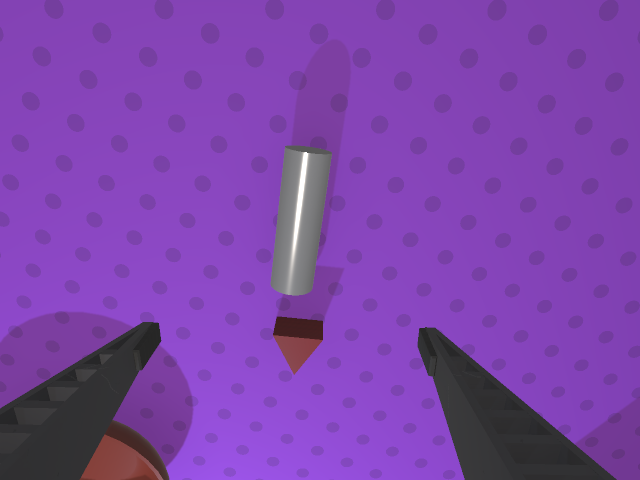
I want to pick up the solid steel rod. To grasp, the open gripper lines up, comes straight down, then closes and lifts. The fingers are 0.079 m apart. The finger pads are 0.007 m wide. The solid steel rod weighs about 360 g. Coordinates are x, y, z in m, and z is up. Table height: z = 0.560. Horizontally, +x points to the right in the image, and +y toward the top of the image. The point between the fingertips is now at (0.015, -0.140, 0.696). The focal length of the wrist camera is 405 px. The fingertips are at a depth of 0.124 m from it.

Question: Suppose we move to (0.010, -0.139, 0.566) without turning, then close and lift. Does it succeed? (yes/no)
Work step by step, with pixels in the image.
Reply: Open fingertips: (234, 211) and (364, 213)
Their height above the table: 0.006 m
Way in: clear.
The fingers overlap it by 0.021 m from their tips.
Width at the pads: 0.026 m
Once gripped, the pads press on it about 5° from head-on.
Weight: about 360 g
Center of mass: (299, 221), 0.003 m horizontally from the middle of where it's gripped
The pads can hold that.
Answer: yes
